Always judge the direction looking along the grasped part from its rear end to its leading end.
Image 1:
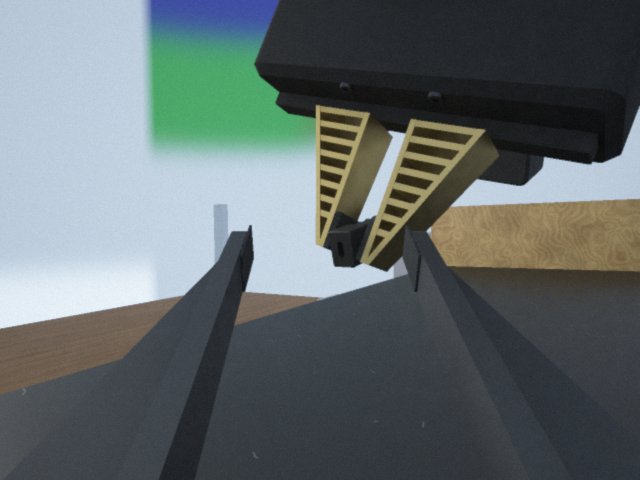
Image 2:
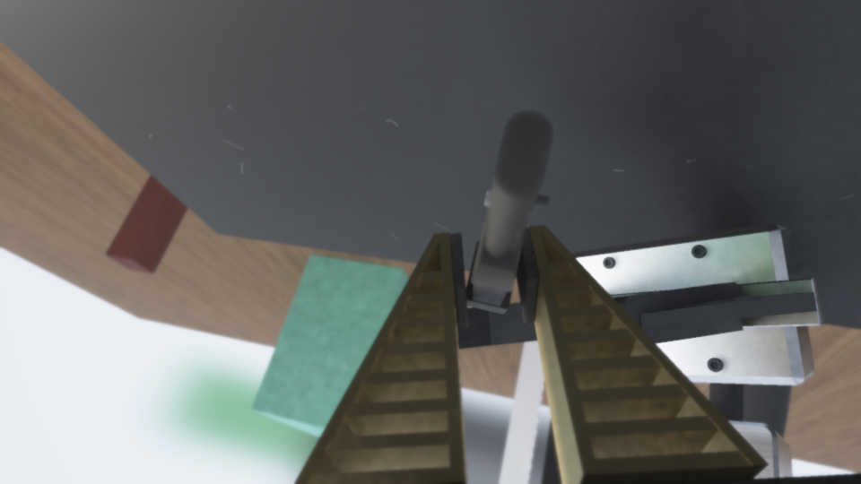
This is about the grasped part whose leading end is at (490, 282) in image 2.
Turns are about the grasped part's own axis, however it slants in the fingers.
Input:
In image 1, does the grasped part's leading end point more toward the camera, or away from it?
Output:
Toward
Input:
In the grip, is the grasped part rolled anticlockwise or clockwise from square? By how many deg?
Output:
17° clockwise
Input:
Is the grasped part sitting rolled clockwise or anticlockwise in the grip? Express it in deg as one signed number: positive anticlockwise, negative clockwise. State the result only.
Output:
-17
